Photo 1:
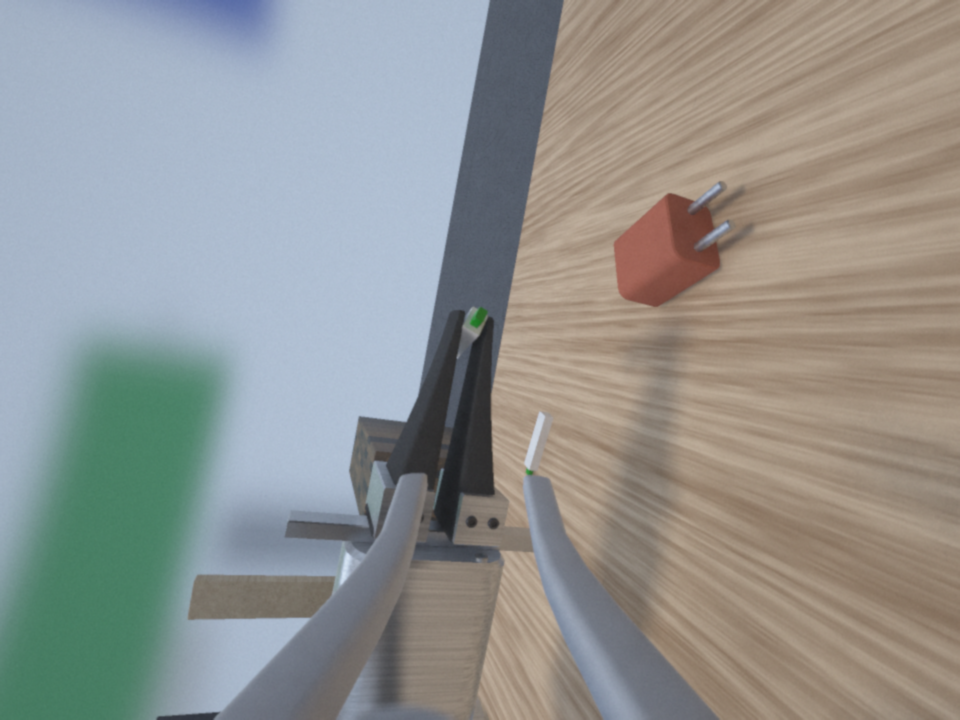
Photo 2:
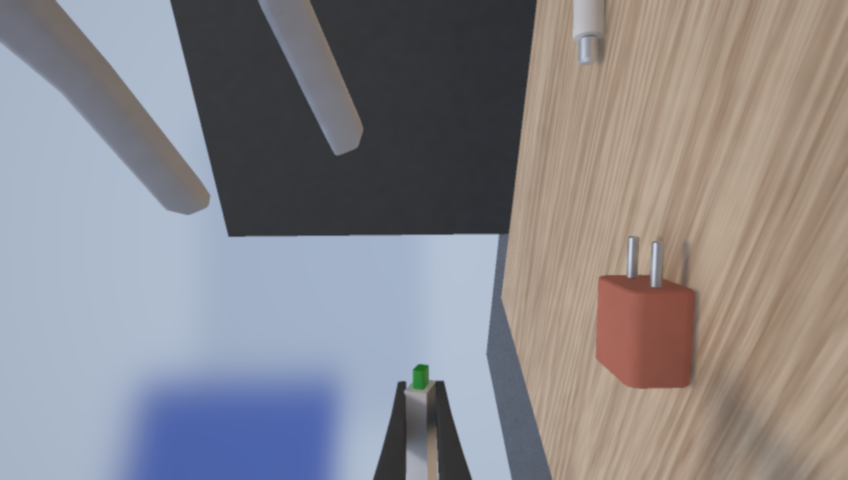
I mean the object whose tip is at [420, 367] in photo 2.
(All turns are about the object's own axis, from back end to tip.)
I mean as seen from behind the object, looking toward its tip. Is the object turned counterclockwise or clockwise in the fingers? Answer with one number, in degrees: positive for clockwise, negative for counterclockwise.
-21
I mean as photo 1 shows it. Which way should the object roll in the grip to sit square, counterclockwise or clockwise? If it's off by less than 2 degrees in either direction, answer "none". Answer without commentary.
counterclockwise
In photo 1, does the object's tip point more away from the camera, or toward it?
toward
